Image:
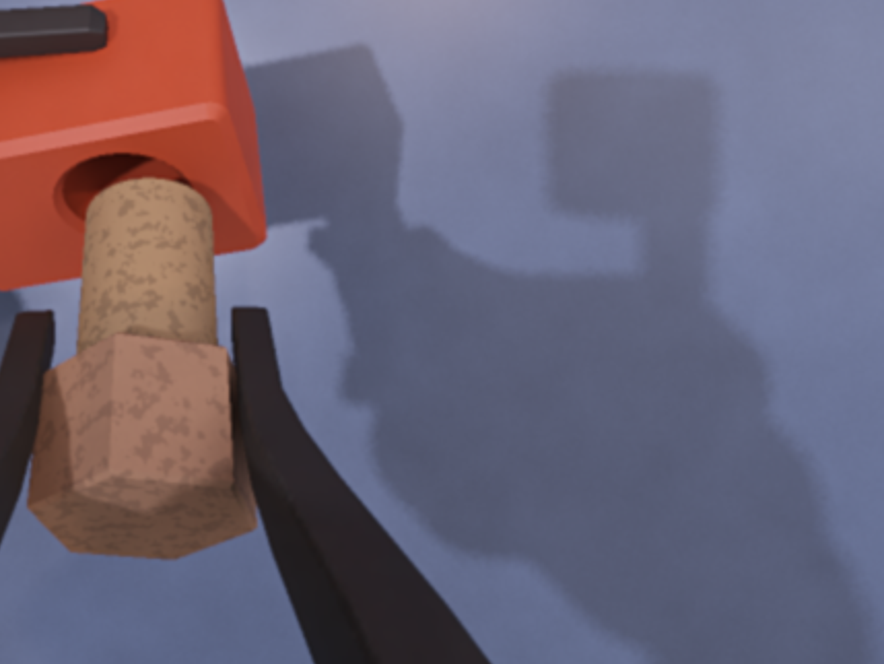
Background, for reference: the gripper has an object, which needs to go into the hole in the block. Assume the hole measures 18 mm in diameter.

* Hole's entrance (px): (124, 200)
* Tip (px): (149, 219)
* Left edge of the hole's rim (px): (61, 199)
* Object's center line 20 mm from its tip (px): (147, 346)
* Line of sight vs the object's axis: 52 deg
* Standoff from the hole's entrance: 3.9 mm
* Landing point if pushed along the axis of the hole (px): (149, 197)
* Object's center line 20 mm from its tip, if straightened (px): (147, 346)
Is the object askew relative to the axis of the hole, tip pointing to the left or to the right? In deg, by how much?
0 deg
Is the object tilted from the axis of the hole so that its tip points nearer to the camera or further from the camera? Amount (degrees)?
0 deg
